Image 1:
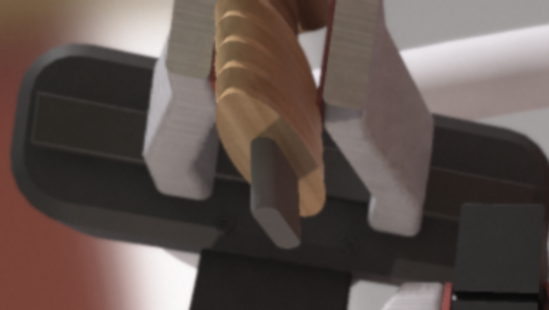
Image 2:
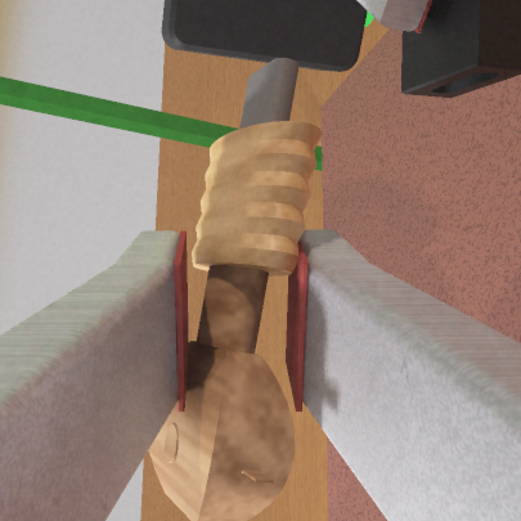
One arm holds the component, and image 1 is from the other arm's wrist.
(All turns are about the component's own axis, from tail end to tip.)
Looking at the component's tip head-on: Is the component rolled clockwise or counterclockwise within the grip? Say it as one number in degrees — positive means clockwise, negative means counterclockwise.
-20
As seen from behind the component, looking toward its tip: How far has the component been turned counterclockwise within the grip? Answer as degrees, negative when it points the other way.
-20
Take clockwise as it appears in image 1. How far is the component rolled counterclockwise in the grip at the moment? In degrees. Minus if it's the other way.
+20
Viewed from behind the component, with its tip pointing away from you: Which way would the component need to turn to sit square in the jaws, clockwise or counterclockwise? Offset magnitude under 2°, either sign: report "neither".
counterclockwise
